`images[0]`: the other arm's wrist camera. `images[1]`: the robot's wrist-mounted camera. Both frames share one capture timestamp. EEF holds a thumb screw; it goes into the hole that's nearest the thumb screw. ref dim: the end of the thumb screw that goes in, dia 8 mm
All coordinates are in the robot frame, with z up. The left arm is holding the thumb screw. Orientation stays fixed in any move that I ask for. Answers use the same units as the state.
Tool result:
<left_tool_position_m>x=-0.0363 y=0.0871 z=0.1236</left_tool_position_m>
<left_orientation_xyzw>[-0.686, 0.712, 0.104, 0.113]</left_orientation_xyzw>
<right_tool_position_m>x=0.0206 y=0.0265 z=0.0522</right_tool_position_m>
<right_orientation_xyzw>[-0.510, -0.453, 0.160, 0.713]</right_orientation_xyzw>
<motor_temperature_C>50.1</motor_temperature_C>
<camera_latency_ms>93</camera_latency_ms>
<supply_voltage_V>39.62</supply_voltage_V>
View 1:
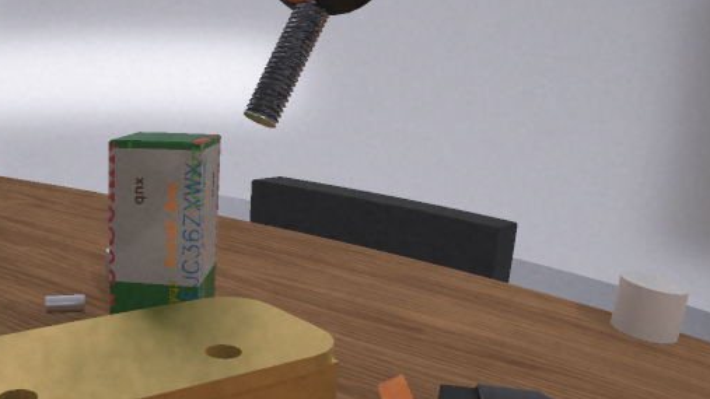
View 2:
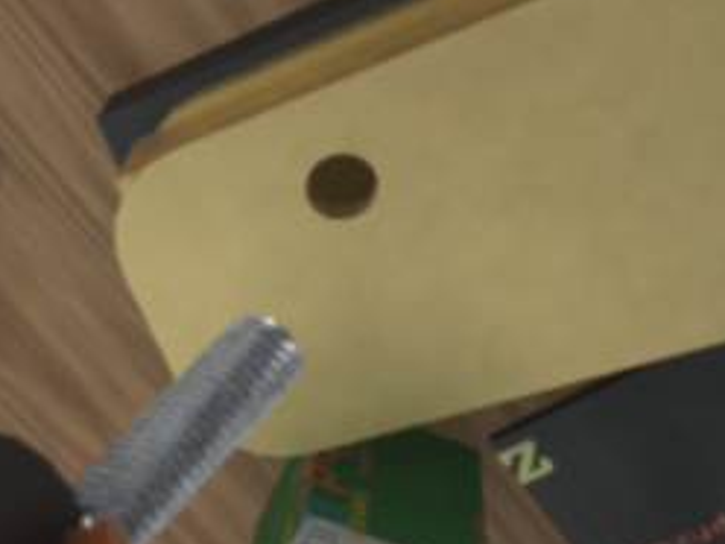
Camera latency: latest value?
93 ms

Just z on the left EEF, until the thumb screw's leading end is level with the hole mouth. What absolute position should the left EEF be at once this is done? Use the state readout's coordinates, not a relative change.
x=-0.0363 y=0.0871 z=0.0677

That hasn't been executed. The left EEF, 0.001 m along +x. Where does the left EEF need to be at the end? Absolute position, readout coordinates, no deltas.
x=-0.0353 y=0.0871 z=0.1236
